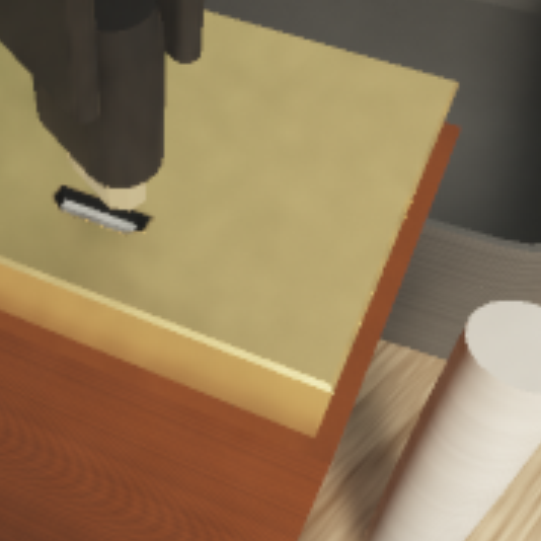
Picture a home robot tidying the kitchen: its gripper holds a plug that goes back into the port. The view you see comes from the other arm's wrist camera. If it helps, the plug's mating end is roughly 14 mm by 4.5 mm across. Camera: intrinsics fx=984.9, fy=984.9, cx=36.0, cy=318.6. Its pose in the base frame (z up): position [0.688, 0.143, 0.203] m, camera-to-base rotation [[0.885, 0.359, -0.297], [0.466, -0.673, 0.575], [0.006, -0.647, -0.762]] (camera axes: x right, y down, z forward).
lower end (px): [101, 177]
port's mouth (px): [99, 211]
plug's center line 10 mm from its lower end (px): [98, 128]
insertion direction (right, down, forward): [-0.01, 0.65, 0.76]
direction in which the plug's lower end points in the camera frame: [0.10, 0.49, 0.86]
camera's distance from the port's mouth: 14.1 cm
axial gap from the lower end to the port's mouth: 6.4 mm
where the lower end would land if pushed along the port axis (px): [99, 211]
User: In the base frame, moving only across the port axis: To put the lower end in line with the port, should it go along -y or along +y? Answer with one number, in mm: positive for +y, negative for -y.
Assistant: 0.0
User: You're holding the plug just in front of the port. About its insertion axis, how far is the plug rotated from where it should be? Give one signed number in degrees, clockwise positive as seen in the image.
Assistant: +29.4°
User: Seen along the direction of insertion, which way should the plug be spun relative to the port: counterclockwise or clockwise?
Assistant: It should be spun counterclockwise.
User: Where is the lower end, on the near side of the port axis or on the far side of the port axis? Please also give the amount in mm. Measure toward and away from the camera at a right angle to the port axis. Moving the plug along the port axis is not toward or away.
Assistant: 0.0 mm
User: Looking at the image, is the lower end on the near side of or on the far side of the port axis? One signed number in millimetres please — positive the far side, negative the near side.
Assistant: 0.0
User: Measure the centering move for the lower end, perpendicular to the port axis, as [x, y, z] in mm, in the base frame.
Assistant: [0.0, 0.0, 0.0]
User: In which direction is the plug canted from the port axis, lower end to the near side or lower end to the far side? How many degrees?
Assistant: far side, 11.0°
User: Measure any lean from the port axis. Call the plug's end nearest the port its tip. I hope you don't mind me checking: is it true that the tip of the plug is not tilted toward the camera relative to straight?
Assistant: Yes
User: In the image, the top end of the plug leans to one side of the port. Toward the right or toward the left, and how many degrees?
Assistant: Toward the left, 5.0°
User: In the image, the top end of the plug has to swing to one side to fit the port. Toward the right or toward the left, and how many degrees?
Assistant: Toward the right, 5.0°
